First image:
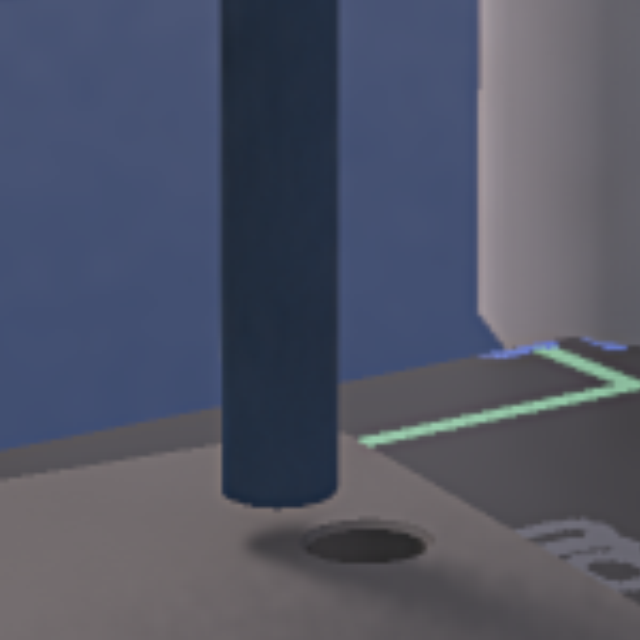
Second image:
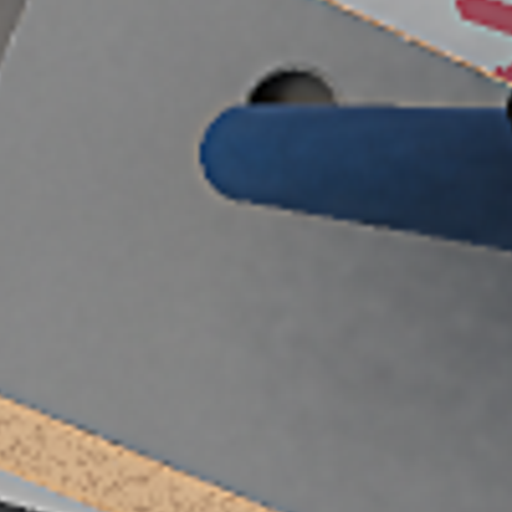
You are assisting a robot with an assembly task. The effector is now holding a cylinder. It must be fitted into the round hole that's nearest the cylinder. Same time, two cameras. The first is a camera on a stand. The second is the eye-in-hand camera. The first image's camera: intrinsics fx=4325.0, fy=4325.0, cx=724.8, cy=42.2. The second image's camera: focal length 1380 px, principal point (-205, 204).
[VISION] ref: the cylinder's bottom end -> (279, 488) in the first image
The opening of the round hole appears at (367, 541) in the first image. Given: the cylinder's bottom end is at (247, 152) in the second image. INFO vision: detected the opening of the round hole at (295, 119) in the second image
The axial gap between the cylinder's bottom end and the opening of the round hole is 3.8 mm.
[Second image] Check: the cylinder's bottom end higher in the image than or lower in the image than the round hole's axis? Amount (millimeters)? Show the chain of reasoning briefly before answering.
Tip at (247, 152), round hole at (295, 119)
Gap along the axis ≈ 3.8 mm
Pushed straight in, it lands at (231, 152)
Its miss has a component of 34.3 px toward the bottom of the picture
Scale that way ≈ 10.76 px/mm
Offset = 34.3 / 10.76 = 3.2 mm
Answer: Lower, 3.2 mm
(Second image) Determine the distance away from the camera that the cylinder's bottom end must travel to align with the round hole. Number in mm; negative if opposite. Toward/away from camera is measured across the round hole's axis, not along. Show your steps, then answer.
The second image: tip at (247, 152), round hole at (295, 119)
The first image: tip at (279, 488), round hole at (367, 541)
Let g be the gap along the axis, d the offset away from the second image's camera, and s the offset downward in the second image
s ≈ 3.2 mm
In the second image it looks -4.0 mm out along the axis: 0.41 g + 0.91 d - 0.03 s = -4.0
In the first image it looks 4.1 mm out along the axis: 0.95 g - 0.21 d - 0.25 s = 4.1
Solving: g = 3.8 mm, d = -6.0 mm
Answer: 6.0
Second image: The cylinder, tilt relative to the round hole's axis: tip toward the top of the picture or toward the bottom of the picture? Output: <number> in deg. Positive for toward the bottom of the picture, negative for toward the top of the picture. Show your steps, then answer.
Tip at (247, 152)
30 mm back along its center line: (433, 171)
If it were straight, that would be at (421, 162)
The difference has a component of 8.7 px toward the bottom of the picture
At about 14.57 px/mm, that's 8.7 / 14.57 = 0.6 mm
Its tail end leans asin(0.6 / 30) = 1° that way, so its tip points toward the top of the picture
Answer: -1
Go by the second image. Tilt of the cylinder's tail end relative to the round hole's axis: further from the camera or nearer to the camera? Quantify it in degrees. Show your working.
If it were straight, the cylinder would be seen about 22° from end-on
It's seen about 24° from end-on
Its tail end leans 24 - 22 = 2° further from the camera, so its tip points nearer to the camera
Answer: Further, 2°
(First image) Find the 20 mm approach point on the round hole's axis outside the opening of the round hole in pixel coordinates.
(366, 287)
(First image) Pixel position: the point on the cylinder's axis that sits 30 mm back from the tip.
(279, 108)
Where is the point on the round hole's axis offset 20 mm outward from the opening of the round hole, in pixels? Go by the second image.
(405, 118)
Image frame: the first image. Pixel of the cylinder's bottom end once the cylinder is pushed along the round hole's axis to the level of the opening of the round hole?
(280, 535)
